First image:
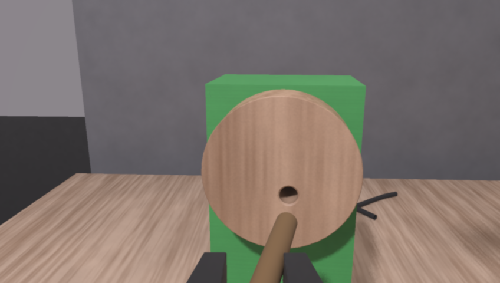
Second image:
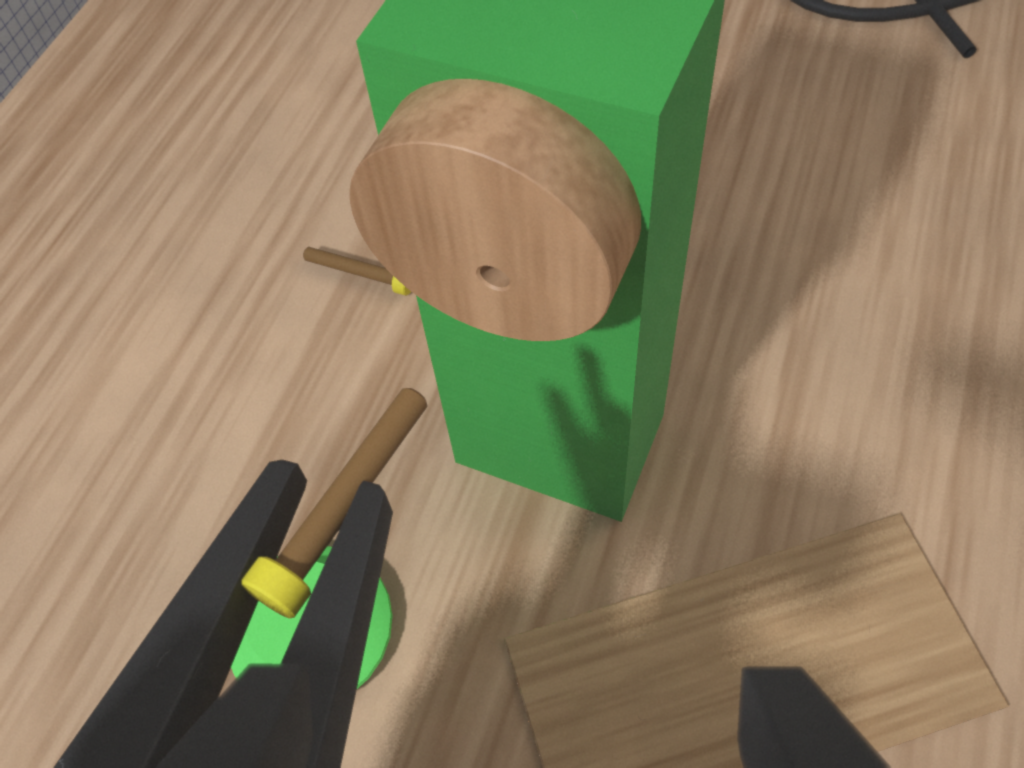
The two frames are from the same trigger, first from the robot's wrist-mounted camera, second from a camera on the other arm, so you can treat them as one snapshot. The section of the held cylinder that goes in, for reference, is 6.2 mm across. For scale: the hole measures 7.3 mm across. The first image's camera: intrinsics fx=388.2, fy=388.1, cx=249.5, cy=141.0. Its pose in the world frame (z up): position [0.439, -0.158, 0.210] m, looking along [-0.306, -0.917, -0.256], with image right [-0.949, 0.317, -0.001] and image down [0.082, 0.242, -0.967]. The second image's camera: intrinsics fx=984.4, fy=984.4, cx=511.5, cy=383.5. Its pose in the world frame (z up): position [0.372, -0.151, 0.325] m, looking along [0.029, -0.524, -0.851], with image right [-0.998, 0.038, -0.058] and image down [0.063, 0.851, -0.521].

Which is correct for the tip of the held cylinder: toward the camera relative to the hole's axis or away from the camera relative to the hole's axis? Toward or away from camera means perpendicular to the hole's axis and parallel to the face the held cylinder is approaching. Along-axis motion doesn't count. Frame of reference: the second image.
toward

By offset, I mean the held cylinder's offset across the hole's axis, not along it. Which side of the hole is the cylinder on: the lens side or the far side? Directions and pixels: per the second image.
the lens side

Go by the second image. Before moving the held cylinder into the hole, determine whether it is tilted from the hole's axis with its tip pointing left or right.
right
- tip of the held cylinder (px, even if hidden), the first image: [287, 221]
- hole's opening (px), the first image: [288, 195]
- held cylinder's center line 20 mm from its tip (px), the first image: [274, 257]
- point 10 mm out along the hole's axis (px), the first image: [288, 206]
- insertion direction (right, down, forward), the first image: [0.12, -0.25, 0.96]
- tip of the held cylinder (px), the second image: [416, 395]
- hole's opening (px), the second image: [493, 278]
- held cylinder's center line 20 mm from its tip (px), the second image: [358, 474]
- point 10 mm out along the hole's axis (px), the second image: [475, 312]
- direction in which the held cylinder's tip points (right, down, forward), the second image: [0.50, -0.75, 0.43]
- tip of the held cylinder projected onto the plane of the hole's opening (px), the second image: [491, 256]
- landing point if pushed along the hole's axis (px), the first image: [289, 176]

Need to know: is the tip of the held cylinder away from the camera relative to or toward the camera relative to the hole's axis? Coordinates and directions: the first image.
toward

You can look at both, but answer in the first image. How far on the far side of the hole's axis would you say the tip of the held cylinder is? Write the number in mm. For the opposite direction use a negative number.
-7.8
